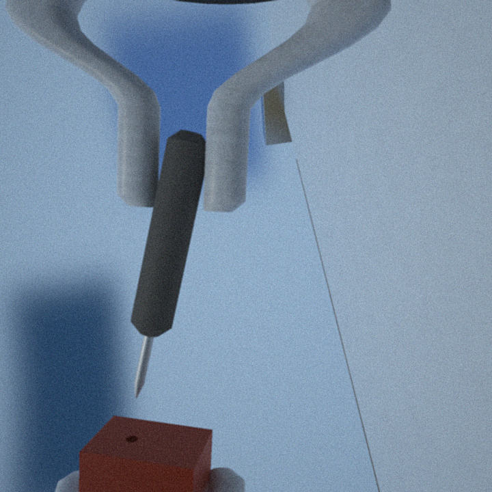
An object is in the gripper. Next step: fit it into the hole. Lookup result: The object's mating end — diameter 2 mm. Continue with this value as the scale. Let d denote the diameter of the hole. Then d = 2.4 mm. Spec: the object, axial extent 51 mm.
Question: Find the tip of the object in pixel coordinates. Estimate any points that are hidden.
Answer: [136, 397]
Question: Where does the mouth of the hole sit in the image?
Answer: [131, 439]
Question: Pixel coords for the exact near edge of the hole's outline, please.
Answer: [131, 442]
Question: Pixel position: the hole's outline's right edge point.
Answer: [138, 438]
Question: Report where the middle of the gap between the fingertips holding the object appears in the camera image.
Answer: [179, 208]
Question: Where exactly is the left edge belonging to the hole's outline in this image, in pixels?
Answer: [125, 439]
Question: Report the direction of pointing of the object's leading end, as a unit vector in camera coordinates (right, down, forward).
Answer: [-0.22, 0.97, 0.10]
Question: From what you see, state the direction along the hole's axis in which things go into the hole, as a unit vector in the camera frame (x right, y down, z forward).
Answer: [-0.05, 0.99, 0.12]
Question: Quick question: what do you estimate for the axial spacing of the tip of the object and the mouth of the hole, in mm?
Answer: 9.2 mm
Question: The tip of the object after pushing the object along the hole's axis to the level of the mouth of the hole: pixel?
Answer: [134, 443]
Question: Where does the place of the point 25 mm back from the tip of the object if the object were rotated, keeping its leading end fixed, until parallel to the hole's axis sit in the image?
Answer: [139, 269]
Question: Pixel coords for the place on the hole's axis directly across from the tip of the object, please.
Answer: [132, 394]
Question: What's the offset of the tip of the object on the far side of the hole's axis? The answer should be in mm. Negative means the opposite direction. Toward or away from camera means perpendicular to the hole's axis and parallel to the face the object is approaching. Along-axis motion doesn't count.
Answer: -1.5
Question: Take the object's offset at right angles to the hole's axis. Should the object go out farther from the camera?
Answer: Yes
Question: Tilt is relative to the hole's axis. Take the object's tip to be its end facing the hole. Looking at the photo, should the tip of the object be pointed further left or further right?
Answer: It should be pointed further right.
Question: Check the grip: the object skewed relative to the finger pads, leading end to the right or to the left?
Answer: Left
